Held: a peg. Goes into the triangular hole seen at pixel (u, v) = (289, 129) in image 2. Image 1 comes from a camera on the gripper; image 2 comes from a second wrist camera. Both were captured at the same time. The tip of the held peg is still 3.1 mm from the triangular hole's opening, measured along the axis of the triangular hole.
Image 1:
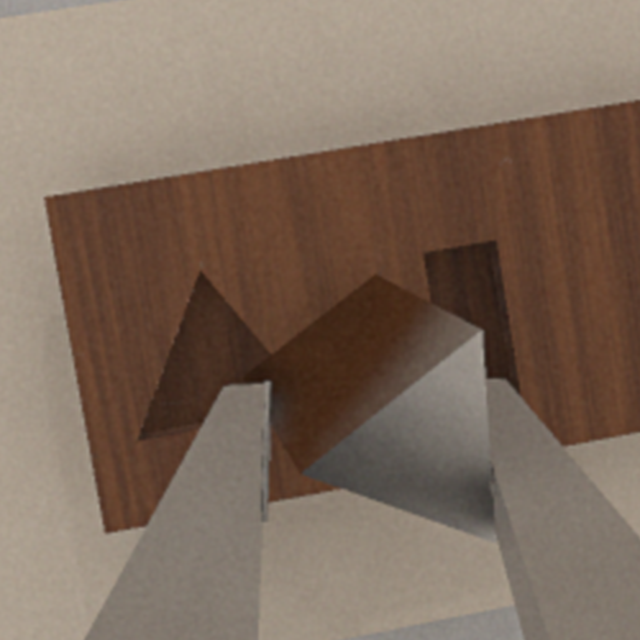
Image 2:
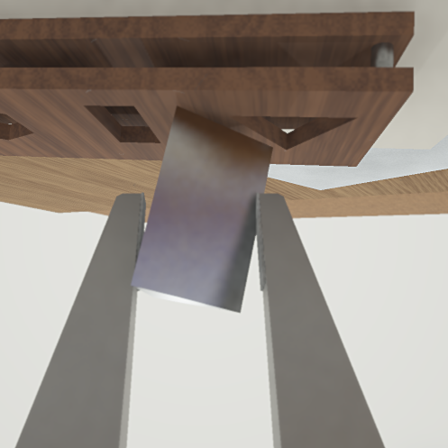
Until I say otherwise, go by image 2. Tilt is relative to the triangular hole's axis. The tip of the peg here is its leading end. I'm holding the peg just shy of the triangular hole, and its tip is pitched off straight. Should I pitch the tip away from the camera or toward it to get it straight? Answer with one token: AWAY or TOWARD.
TOWARD
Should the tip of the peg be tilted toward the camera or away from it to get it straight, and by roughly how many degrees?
Toward the camera, 7°
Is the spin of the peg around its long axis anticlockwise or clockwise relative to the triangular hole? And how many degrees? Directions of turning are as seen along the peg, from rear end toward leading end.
33° clockwise
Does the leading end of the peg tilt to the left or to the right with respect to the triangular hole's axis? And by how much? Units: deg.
8° right
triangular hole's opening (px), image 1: (218, 373)
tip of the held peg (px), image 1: (336, 361)
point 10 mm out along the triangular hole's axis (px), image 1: (217, 382)
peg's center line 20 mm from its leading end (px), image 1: (368, 392)
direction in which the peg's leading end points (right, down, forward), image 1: [-0.23, -0.14, 0.96]
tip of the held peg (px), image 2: (212, 137)
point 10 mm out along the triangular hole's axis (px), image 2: (287, 163)
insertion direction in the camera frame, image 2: [0.07, -0.99, 0.12]
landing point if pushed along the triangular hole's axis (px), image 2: (213, 126)
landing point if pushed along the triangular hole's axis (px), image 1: (335, 359)
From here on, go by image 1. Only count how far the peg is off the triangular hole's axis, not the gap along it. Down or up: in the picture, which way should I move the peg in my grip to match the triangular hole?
down
